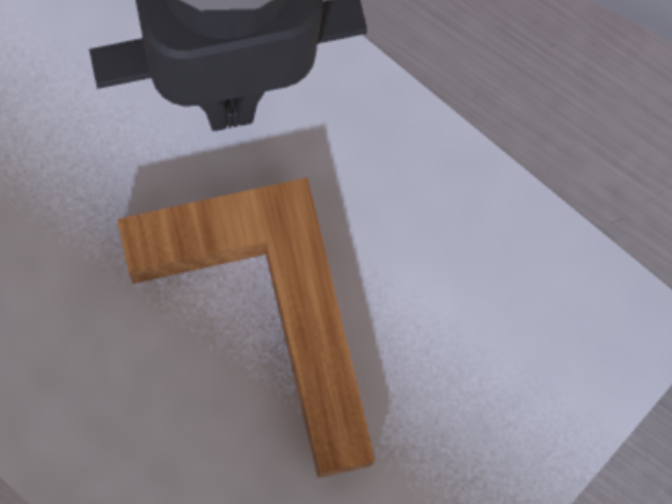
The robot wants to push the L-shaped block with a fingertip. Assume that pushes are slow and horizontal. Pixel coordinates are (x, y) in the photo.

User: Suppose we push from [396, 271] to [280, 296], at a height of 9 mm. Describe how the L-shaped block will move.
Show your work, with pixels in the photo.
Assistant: In the photo, it goes mostly left.
The center of mass is at [273, 298].
The push's line passes through the center of mass.
Pushing left, through the center of mass, slides it with almost no turn.
Answer: It slides along with almost no turn.
